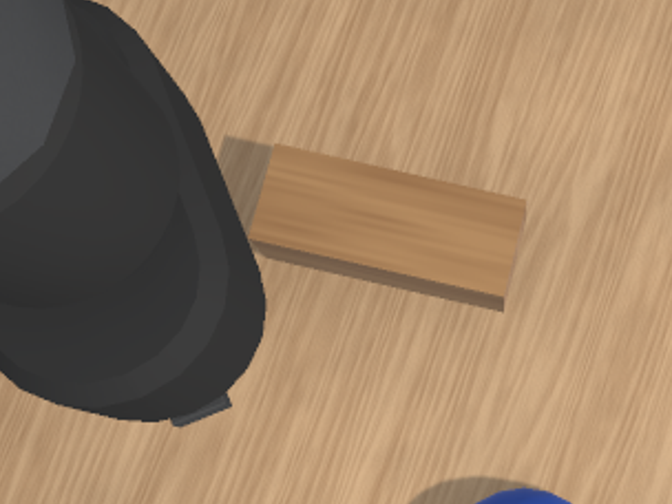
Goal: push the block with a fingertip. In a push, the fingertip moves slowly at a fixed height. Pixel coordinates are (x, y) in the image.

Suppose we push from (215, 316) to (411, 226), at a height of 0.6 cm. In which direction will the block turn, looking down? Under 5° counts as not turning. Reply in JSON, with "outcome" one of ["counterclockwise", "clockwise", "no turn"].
{"outcome": "clockwise"}
